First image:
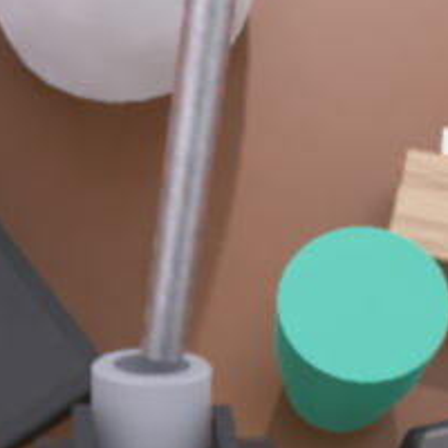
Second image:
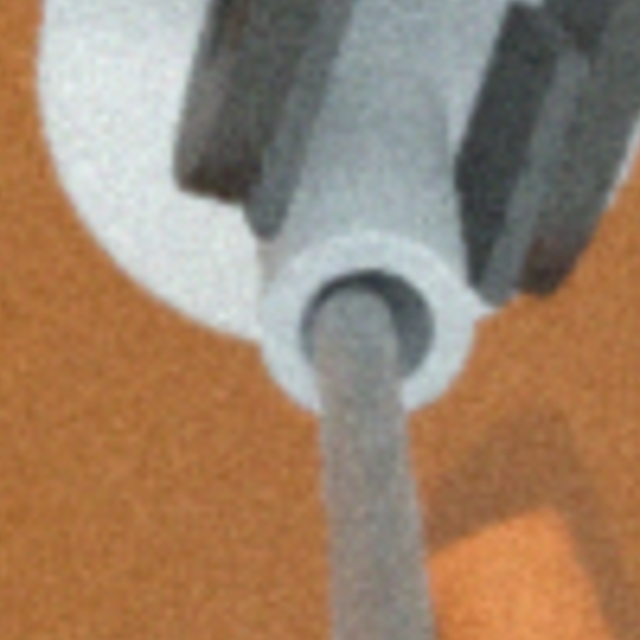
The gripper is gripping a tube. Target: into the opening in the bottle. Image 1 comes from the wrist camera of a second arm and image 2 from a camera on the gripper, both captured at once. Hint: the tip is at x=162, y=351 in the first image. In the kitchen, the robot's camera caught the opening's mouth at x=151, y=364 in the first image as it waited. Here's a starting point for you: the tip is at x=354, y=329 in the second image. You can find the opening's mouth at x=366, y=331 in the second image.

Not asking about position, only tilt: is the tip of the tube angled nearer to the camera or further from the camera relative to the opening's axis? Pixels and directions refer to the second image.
Further
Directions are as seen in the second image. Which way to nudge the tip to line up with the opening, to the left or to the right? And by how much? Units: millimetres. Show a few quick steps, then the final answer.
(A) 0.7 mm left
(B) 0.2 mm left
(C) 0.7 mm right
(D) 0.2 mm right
Tip at x=354, y=329, opening at x=366, y=331
Gap along the axis ≈ 1.6 mm
Pushed straight in, it lands at x=353, y=316
Its miss has a component of 11.9 px to the left
Scale that way ≈ 16.54 px/mm
Offset = 11.9 / 16.54 = 0.7 mm
=> C
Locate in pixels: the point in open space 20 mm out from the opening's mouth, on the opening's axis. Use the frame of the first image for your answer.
x=156, y=175
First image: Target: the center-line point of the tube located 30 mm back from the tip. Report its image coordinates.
x=201, y=68
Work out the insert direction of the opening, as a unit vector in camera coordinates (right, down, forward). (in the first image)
[0.00, 0.93, 0.36]
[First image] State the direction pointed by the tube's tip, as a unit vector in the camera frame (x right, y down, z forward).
[-0.08, 0.84, 0.54]
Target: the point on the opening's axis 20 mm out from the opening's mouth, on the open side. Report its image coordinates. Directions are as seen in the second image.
x=379, y=496
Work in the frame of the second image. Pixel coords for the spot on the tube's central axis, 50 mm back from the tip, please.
x=380, y=597
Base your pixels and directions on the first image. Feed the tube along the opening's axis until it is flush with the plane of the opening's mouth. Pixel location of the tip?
x=162, y=366
